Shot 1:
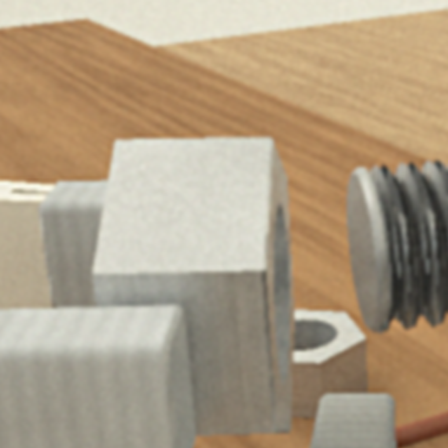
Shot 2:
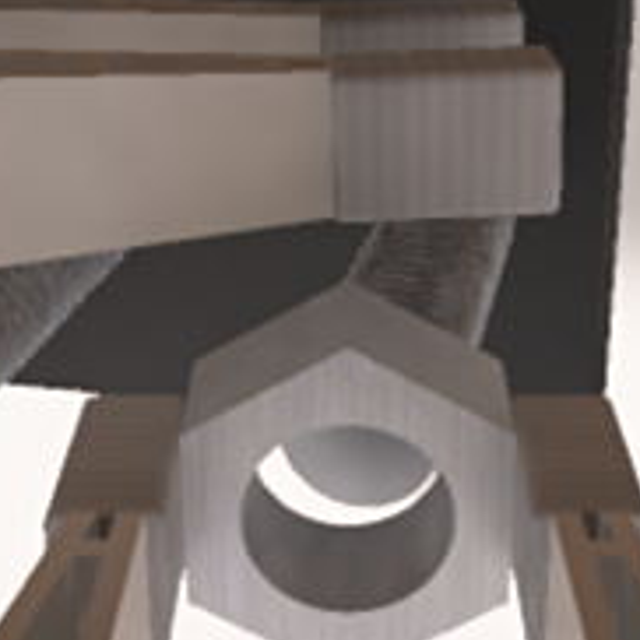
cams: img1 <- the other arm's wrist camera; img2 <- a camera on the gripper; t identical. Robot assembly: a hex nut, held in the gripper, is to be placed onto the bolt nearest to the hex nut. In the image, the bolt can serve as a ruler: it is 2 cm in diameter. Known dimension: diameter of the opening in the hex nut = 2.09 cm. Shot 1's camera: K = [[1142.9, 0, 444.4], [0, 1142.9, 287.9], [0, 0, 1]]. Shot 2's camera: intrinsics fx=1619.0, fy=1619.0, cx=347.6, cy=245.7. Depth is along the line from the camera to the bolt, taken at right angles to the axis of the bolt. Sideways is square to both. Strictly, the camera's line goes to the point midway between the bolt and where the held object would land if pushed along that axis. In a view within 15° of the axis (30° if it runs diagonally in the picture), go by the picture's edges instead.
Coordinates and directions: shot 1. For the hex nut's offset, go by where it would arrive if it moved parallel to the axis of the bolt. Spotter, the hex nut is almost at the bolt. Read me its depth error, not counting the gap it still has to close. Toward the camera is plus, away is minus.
-2.3 mm
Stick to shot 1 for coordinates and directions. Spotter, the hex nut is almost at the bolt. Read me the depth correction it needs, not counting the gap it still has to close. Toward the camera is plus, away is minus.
+2.3 mm
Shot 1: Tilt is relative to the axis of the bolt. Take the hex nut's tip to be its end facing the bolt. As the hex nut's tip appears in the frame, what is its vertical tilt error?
Tip tilted down
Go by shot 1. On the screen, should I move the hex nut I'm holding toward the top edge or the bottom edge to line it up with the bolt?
top
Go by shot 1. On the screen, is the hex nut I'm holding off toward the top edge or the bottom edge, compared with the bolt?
bottom
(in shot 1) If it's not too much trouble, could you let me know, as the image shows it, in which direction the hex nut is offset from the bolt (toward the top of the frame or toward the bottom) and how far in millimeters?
Toward the bottom of the frame, 3.9 mm
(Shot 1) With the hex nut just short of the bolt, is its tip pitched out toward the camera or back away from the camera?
Out toward the camera
